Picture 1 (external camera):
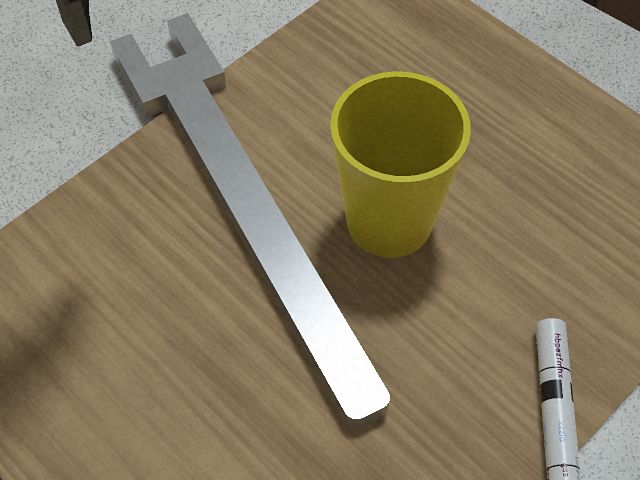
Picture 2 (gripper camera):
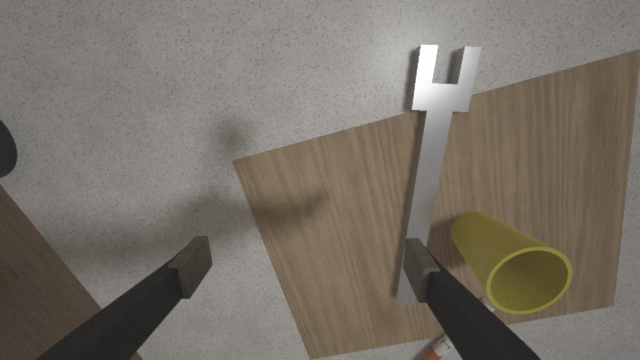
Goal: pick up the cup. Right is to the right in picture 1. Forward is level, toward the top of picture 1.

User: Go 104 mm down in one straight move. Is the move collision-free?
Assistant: Yes.
